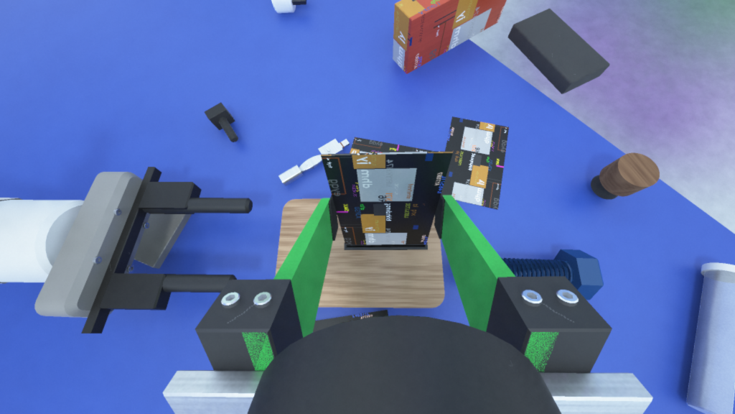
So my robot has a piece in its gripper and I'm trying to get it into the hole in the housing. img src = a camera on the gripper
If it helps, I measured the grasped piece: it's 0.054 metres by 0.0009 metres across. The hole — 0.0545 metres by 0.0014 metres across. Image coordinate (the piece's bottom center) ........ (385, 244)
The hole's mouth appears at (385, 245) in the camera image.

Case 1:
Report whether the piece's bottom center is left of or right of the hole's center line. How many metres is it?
0.0000 m

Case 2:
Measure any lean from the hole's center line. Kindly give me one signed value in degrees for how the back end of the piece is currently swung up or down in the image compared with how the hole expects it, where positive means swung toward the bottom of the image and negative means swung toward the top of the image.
-14.0°

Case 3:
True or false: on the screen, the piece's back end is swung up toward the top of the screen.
True

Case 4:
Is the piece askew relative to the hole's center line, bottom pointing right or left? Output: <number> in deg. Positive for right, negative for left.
-0.3
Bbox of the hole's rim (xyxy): [348, 244, 423, 247]
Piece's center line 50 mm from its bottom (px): (385, 202)
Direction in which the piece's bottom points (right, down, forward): [0.05, 0.55, 0.84]

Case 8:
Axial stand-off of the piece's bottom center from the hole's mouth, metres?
Hard to tell from nearly end-on: roughly 0.0000 to 0.0190 m. A side view would settle it.
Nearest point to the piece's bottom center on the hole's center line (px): (385, 243)
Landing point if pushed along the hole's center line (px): (385, 246)
